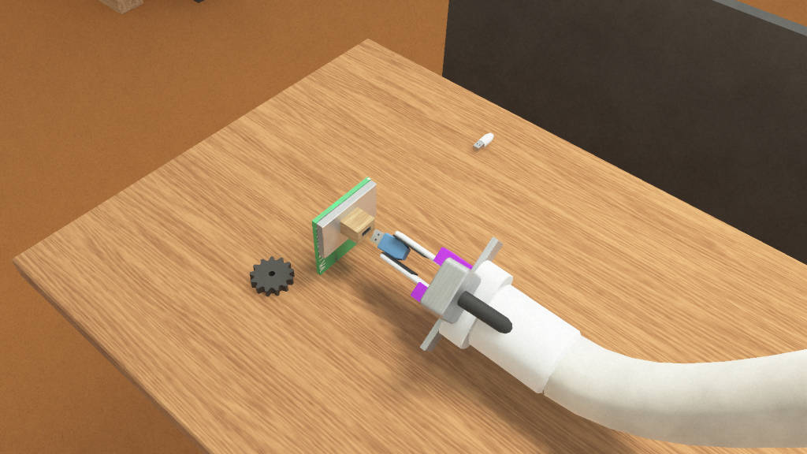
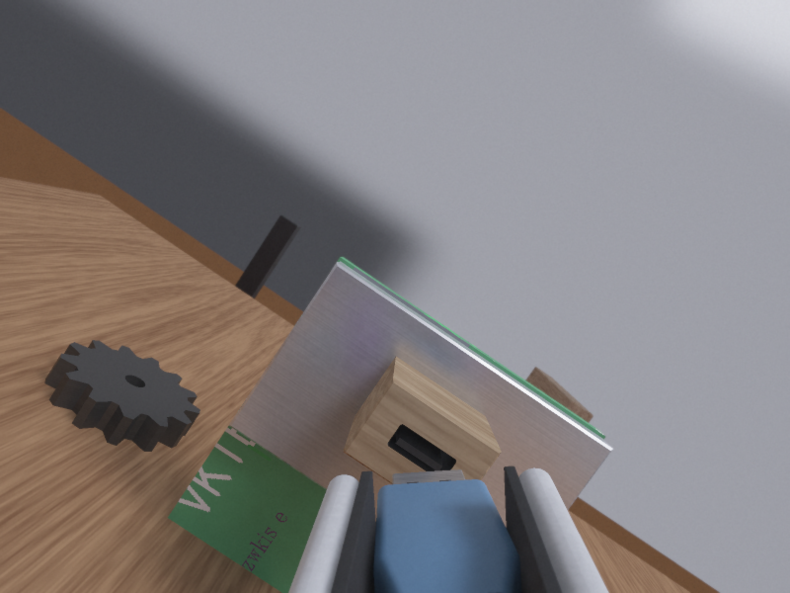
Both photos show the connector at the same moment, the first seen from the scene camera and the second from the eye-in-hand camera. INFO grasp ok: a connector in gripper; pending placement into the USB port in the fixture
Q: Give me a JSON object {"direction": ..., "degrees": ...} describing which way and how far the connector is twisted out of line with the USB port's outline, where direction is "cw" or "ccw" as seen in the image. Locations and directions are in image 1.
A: {"direction": "ccw", "degrees": 37.4}

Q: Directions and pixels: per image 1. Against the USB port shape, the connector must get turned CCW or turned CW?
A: CW

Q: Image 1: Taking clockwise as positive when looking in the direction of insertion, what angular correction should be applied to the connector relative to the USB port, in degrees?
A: 37.4°

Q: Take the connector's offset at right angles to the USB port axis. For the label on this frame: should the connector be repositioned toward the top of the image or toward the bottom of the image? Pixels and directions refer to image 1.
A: Bottom

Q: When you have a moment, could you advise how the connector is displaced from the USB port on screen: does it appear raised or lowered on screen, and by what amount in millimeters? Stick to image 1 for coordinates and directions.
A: Raised, 0.9 mm

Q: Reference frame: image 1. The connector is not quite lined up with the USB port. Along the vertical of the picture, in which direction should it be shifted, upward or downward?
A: Downward

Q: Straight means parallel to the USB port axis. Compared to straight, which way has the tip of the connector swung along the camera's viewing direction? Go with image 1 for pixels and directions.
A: Away from the camera

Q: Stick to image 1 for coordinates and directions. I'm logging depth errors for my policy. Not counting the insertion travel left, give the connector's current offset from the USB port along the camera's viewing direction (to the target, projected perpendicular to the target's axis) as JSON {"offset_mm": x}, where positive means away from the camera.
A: {"offset_mm": 3.0}

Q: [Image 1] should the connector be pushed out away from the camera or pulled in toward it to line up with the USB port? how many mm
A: pulled in toward the camera, 3.0 mm

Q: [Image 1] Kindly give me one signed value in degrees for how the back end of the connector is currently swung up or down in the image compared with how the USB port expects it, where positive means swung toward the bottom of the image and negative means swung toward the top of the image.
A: -2.1°

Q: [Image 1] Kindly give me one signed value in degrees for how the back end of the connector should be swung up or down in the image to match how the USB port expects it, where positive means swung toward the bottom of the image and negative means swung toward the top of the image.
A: +2.1°
